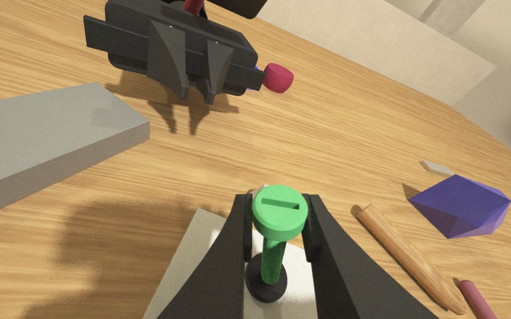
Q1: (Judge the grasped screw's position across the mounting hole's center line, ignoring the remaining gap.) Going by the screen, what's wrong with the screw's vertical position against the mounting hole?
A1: It's low
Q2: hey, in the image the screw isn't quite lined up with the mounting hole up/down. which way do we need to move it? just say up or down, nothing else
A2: up
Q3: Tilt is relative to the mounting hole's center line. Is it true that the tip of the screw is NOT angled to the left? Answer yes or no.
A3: yes
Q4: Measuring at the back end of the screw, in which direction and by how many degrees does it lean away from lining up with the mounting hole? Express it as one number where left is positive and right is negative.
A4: +20°
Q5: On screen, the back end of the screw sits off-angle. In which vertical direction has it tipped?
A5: Up
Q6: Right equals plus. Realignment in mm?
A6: 1.0 mm
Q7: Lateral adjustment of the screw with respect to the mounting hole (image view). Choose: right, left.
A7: Right
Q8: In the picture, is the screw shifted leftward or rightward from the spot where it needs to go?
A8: It's shifted leftward.
